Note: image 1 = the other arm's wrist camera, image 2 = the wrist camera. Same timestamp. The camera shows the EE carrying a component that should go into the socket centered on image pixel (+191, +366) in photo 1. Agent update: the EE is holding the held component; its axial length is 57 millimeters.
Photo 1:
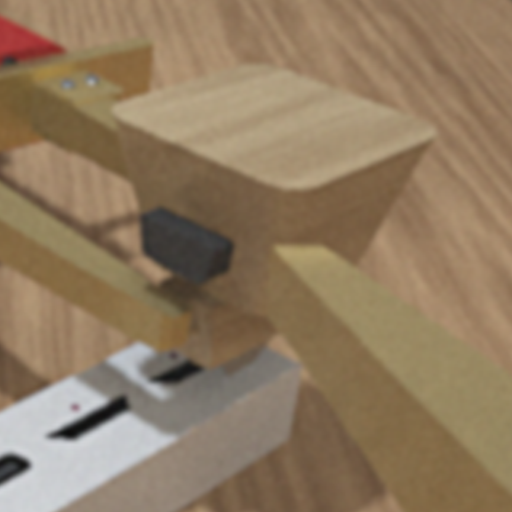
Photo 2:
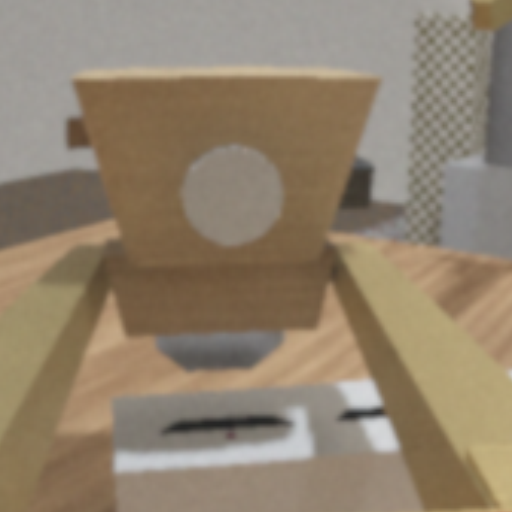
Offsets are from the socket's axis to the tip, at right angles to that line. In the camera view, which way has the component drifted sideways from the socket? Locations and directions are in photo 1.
To the right
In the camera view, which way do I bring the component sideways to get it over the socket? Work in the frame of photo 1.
To the left
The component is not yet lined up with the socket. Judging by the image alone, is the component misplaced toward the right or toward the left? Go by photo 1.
Toward the right
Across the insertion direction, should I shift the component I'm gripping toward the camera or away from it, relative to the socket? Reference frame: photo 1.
I should shift it away from the camera.
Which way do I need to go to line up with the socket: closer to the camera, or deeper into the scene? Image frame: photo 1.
Deeper into the scene.
